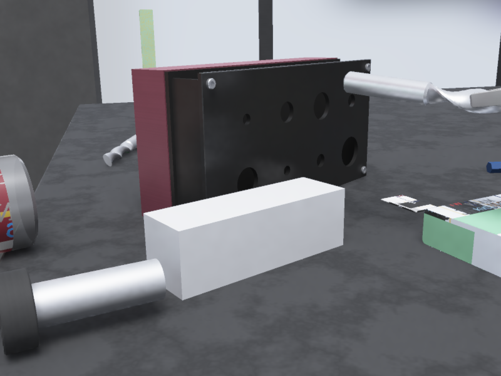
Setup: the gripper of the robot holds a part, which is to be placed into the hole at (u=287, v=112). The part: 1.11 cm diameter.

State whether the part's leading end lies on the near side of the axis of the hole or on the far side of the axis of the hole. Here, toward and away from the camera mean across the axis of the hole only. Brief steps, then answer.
Leading end at x=347, y=81, hole at x=287, y=112
Gap along the axis ≈ 40.1 mm
Pushed straight in, it lands at x=288, y=79
Its miss has a component of 1.8 px to the near side
Scale that way ≈ 1.05 px/mm
Offset = 1.8 / 1.05 = 1.7 mm
=> near side

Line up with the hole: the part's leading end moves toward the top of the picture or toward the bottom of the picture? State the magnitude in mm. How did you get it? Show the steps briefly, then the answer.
Leading end at x=347, y=81, hole at x=287, y=112
Gap along the axis ≈ 40.1 mm
Pushed straight in, it lands at x=288, y=79
Its miss has a component of 33.1 px toward the top of the picture
Scale that way ≈ 1.73 px/mm
Offset = 33.1 / 1.73 = 19.1 mm
=> down, 19.1 mm

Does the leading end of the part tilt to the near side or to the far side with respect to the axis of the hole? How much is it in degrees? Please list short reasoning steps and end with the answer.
If it were straight, the part would be seen about 58° from end-on
It's seen about 61° from end-on
Its tail end leans 61 - 58 = 3° to the far side, so its leading end points to the near side
=> near side, 3°

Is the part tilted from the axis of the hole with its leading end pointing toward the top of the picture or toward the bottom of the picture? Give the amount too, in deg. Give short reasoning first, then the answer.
Leading end at x=347, y=81
50 mm back along its center line: x=438, y=95
If it were straight, that would be at x=438, y=86
The difference has a component of 9.1 px toward the bottom of the picture
At about 2.15 px/mm, that's 9.1 / 2.15 = 4.2 mm
Its tail end leans asin(4.2 / 50) = 5° that way, so its leading end points toward the top of the picture
=> up, 5°

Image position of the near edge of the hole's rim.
x=280, y=111

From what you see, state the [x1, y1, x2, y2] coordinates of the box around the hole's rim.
[280, 101, 293, 122]

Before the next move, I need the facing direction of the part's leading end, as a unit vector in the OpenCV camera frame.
[-0.76, -0.24, 0.60]
